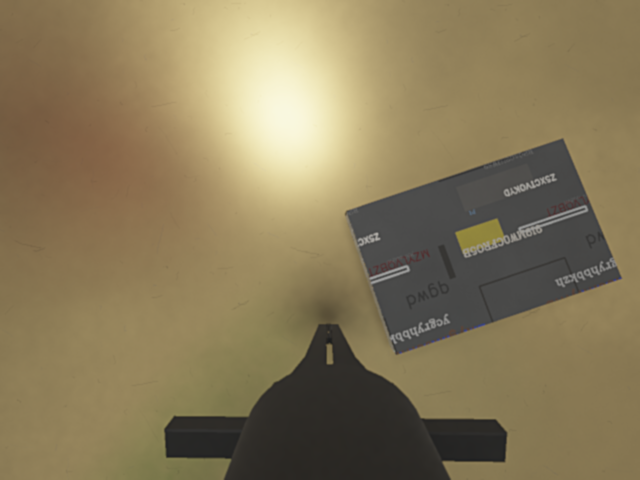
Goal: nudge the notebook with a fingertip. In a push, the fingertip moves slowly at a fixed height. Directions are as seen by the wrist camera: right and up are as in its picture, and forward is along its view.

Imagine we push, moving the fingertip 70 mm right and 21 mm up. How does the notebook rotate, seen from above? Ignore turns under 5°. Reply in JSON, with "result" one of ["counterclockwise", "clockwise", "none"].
{"result": "counterclockwise"}

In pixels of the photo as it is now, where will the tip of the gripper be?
(434, 294)

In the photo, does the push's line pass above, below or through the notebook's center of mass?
Below it

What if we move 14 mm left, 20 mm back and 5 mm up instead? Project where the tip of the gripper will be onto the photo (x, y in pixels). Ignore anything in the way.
(305, 329)

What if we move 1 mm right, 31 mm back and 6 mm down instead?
(331, 359)

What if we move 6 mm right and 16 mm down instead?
(337, 350)

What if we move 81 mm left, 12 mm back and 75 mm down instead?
(196, 456)
